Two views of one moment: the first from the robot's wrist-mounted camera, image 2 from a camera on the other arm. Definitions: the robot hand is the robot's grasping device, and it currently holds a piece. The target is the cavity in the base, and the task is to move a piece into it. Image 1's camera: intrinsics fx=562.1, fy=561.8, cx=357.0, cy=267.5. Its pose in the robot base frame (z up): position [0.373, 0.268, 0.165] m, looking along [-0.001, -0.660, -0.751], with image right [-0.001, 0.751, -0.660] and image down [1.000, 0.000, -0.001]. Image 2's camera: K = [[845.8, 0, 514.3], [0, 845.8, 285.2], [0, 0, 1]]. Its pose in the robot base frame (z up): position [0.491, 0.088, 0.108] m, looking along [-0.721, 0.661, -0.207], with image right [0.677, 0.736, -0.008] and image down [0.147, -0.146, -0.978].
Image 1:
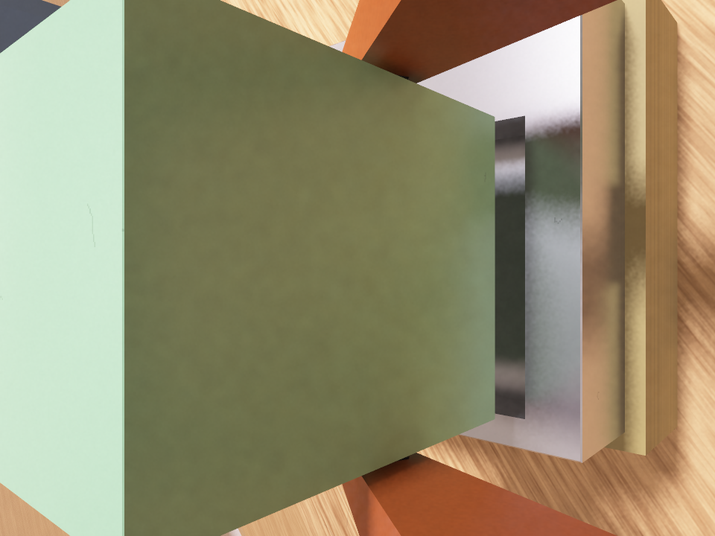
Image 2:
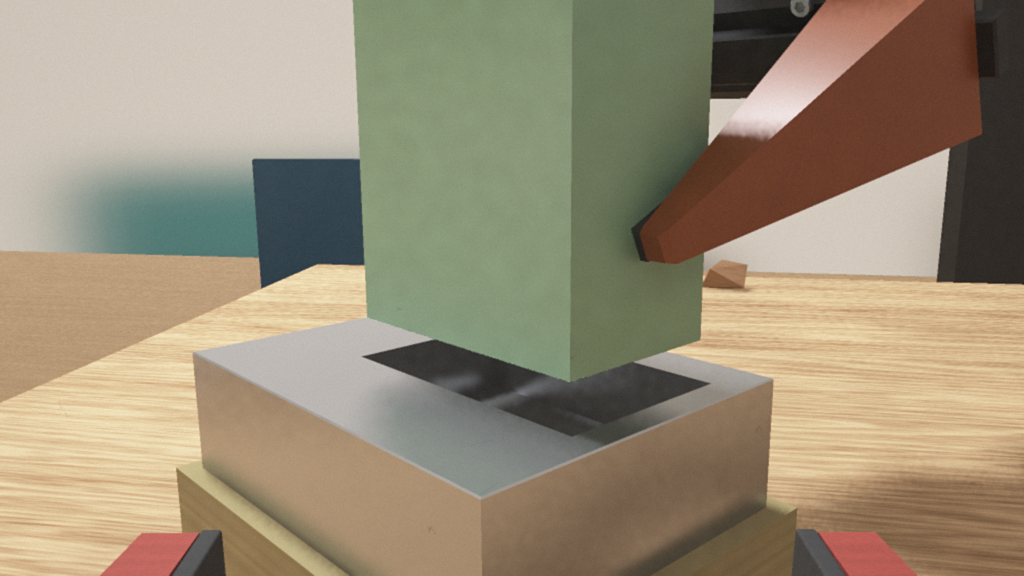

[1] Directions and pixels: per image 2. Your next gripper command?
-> It's lined up and straight, so push it straight in.
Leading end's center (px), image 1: (420, 268)
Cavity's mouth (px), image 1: (444, 267)
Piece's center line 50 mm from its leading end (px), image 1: (225, 268)
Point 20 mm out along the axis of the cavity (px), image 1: (389, 267)
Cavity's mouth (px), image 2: (526, 369)
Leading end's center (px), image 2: (524, 328)
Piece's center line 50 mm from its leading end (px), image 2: (522, 67)
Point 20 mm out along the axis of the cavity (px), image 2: (525, 271)
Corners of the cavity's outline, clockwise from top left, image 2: (360, 356), (496, 324), (711, 383), (572, 436)
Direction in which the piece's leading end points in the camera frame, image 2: [0.01, 0.98, 0.21]
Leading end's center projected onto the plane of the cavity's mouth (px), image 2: (524, 370)
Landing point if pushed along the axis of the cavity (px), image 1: (442, 268)
